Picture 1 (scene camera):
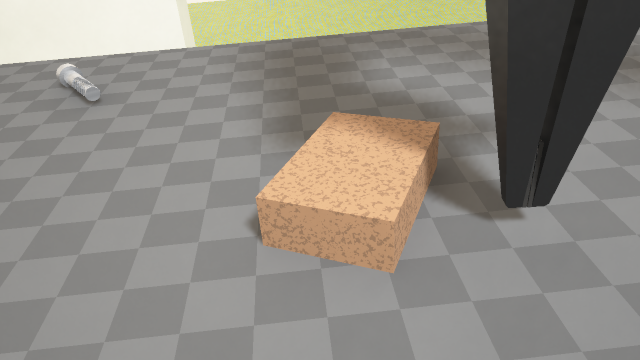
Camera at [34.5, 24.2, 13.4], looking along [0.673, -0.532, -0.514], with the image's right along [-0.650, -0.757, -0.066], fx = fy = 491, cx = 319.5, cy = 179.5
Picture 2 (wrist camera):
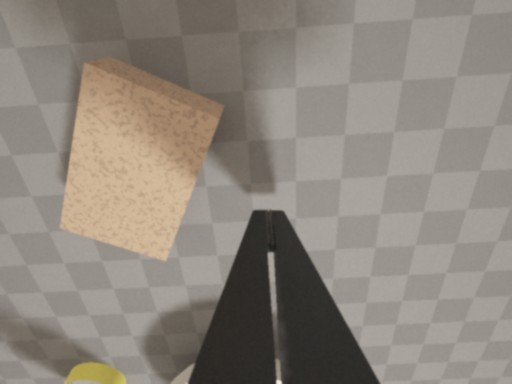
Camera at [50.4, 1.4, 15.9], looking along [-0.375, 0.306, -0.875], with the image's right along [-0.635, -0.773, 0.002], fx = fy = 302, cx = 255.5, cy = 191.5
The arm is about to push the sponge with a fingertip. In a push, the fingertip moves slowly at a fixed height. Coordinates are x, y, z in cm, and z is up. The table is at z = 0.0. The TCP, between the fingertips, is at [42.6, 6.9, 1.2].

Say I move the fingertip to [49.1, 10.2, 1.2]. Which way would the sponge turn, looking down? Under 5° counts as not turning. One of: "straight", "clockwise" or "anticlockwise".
straight

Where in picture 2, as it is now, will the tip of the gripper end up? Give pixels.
[142, 167]

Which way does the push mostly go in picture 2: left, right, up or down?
left

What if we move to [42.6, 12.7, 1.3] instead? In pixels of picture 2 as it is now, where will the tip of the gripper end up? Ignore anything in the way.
[195, 263]

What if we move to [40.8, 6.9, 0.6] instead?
[284, 226]

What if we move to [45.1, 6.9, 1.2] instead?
[239, 183]

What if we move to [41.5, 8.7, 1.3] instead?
[255, 241]

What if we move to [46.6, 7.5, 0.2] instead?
[213, 163]
